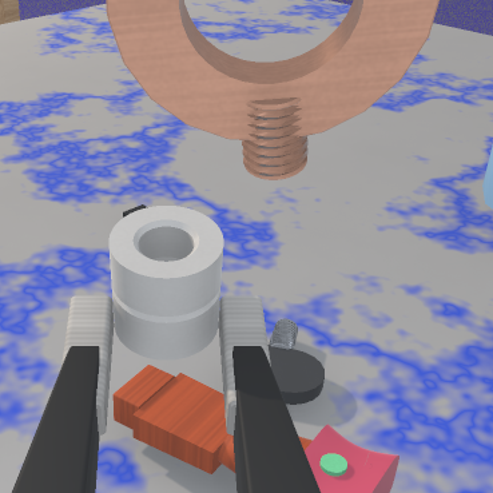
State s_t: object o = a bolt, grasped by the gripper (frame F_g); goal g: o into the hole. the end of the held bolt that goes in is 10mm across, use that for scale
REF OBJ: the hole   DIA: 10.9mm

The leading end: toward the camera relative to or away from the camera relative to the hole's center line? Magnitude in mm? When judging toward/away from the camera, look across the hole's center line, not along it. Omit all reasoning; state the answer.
15.0 mm toward
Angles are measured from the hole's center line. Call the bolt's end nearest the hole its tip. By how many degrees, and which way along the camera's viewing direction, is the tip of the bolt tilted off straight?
2° away from the camera
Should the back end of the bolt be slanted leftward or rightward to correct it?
It should be slanted rightward.
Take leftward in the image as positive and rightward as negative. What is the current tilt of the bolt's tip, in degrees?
-7°
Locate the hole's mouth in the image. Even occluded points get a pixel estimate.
(166, 240)
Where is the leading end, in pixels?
(275, 162)
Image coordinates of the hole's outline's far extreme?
(168, 222)
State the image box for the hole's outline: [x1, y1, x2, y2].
[138, 222, 194, 258]
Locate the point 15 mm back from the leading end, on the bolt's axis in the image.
(272, 72)
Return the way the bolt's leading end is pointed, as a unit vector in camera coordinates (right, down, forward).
[0.13, 0.69, 0.71]
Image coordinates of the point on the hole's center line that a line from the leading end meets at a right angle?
(166, 108)
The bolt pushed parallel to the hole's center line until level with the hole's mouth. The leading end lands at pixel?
(259, 297)
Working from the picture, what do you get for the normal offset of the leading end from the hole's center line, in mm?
23.3
